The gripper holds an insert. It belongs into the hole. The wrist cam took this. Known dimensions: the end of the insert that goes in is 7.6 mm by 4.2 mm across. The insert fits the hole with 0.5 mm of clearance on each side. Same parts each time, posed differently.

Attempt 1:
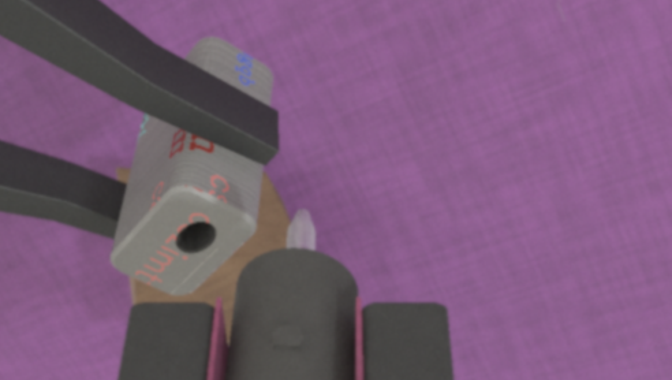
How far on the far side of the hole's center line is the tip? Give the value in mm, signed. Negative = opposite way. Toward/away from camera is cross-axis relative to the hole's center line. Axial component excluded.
-21.6

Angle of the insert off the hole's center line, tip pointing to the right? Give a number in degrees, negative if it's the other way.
0
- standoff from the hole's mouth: 12.3 mm

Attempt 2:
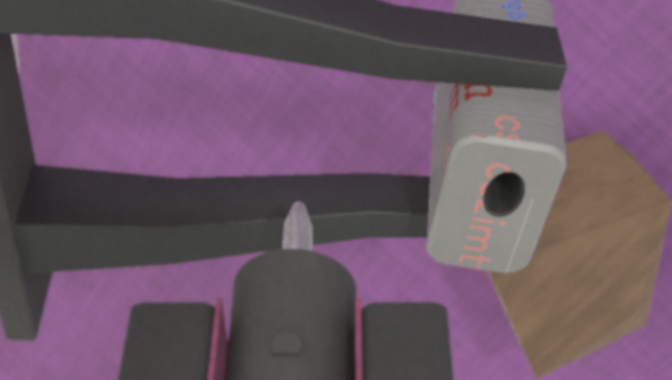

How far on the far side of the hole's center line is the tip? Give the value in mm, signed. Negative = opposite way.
1.2

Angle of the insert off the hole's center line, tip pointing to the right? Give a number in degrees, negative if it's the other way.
-5
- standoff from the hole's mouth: 5.3 mm

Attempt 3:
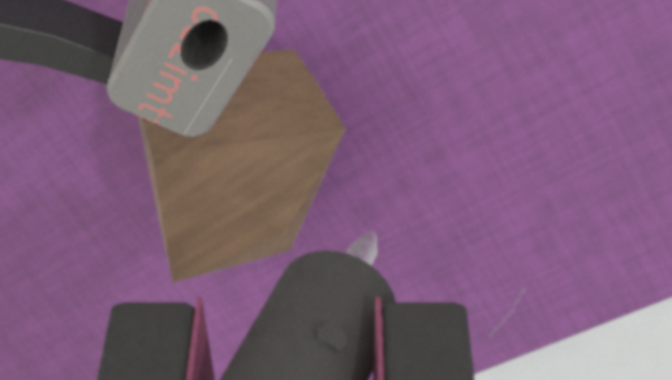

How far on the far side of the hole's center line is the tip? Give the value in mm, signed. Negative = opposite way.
23.0

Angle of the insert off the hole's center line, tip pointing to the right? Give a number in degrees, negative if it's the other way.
20
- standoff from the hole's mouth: 14.7 mm

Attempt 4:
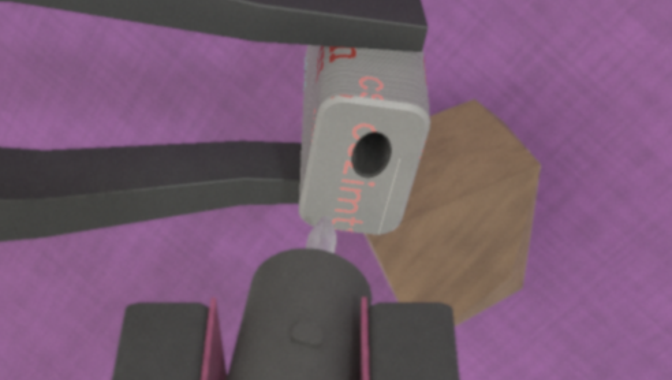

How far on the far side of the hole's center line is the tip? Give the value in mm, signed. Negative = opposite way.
6.5

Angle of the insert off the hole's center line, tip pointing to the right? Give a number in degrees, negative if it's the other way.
7
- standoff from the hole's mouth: 8.5 mm

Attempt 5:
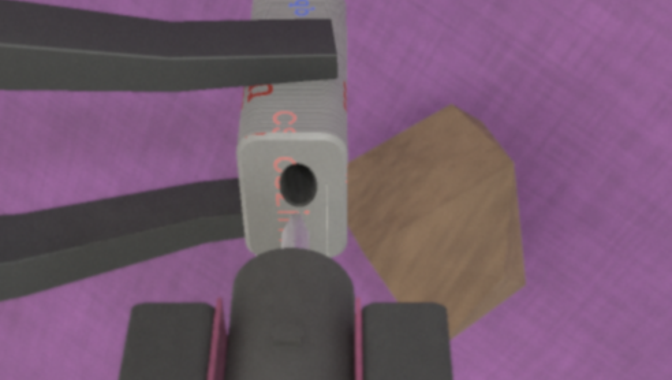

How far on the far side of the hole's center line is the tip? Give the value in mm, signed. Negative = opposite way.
0.0

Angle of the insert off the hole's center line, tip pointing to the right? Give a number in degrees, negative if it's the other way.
0
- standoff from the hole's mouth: 8.2 mm

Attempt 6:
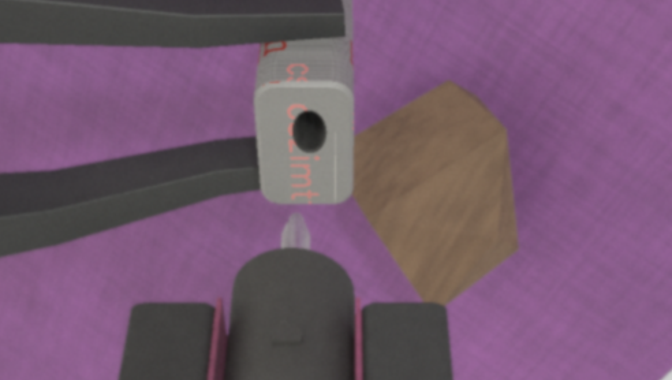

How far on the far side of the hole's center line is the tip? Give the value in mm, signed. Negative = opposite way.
-4.2

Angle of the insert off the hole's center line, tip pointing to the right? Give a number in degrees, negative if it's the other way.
0
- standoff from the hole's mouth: 27.5 mm

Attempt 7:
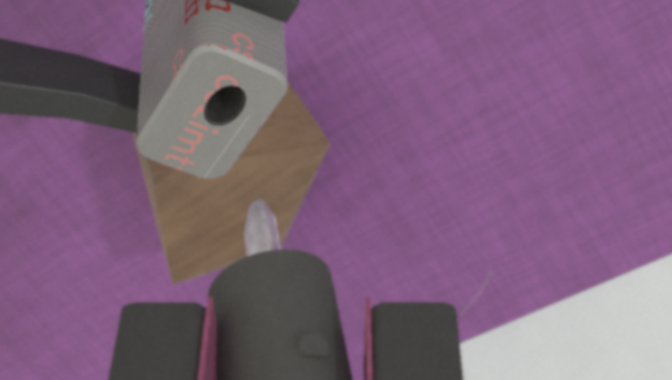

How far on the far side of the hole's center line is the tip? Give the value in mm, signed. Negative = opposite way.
-0.6

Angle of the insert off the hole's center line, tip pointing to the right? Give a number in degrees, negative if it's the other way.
-6
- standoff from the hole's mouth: 23.1 mm

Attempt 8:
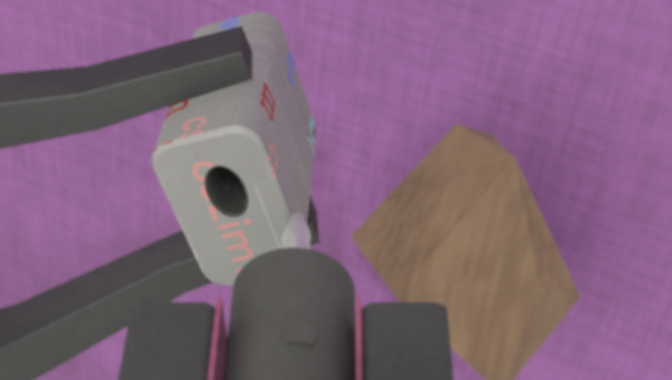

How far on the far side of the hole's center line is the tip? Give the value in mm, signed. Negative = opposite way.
3.0

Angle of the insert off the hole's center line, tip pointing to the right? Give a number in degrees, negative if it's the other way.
-3
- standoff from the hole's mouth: 0.5 mm
